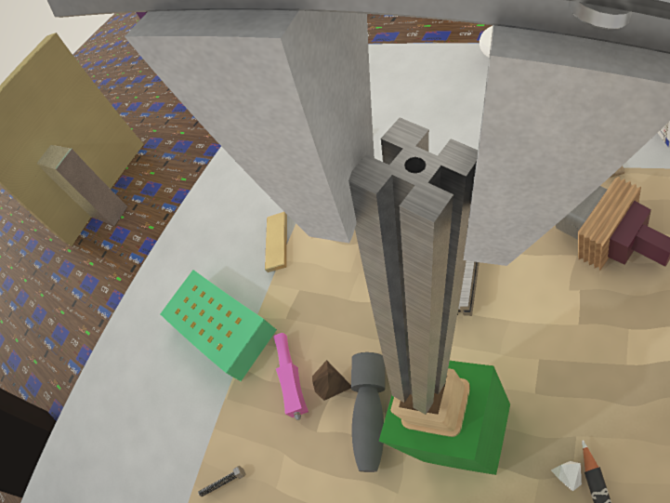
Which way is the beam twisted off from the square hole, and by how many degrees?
Clockwise, 17°
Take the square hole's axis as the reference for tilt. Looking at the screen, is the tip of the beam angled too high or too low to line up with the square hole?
Too high
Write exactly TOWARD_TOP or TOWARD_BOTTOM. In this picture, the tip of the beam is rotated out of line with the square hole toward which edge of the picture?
TOWARD_TOP
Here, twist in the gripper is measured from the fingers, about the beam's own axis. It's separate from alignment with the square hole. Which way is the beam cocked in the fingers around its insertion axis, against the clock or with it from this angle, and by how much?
With the clock, 21°
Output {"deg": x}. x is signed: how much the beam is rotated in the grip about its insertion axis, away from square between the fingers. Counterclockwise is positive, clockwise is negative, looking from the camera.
{"deg": -21}
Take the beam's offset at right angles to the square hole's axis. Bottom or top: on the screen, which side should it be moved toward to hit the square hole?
top
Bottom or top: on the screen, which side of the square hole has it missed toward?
bottom
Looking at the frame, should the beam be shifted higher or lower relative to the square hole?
Higher
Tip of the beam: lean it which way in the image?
Right
